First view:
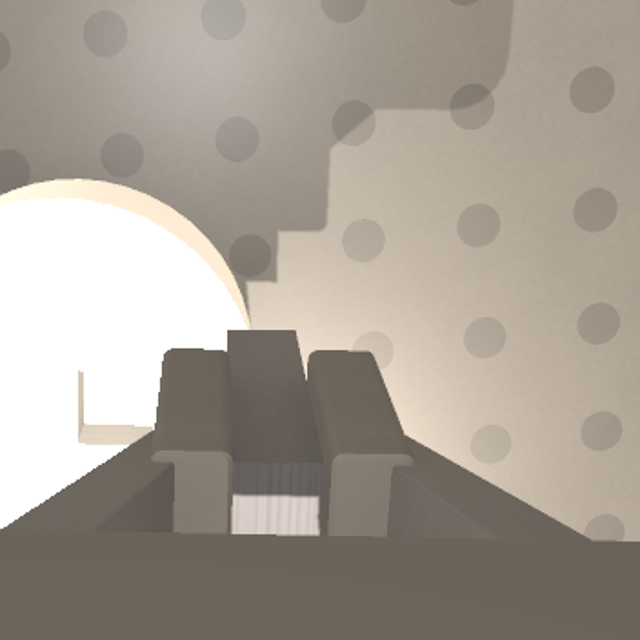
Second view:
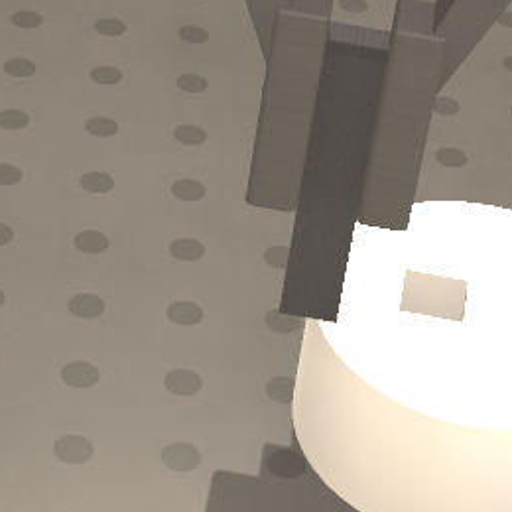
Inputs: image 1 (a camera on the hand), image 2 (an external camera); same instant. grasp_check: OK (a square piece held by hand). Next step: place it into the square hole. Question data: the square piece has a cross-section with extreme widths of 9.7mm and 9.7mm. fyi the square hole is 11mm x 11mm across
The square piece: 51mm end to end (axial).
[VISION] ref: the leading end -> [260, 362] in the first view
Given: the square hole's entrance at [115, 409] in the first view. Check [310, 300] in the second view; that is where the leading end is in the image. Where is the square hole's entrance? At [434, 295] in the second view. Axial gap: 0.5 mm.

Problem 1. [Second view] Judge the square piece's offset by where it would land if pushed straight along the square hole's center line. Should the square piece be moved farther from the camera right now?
Yes
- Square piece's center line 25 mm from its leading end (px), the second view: [332, 177]
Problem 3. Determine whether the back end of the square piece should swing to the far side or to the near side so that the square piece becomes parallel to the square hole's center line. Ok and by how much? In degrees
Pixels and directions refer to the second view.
4° to the near side
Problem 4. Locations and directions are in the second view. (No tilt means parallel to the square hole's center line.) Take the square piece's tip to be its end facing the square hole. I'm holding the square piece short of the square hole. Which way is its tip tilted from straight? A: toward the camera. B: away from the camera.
A
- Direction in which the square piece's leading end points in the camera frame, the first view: [0.05, -0.39, 0.92]
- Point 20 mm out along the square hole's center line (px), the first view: [106, 449]
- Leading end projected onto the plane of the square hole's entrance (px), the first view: [259, 362]
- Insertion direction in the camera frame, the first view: [0.04, -0.32, 0.95]
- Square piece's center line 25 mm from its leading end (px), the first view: [266, 422]
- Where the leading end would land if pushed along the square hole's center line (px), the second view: [310, 302]
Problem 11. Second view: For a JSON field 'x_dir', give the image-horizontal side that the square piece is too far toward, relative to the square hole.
left
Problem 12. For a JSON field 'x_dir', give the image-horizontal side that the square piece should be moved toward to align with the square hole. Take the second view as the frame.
right
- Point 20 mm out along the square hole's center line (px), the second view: [454, 204]
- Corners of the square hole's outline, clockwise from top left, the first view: [78, 370], [154, 373], [152, 447], [77, 444]
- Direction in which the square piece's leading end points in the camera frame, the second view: [-0.15, 0.84, 0.52]
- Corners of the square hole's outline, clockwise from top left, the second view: [405, 268], [468, 280], [463, 322], [399, 310]
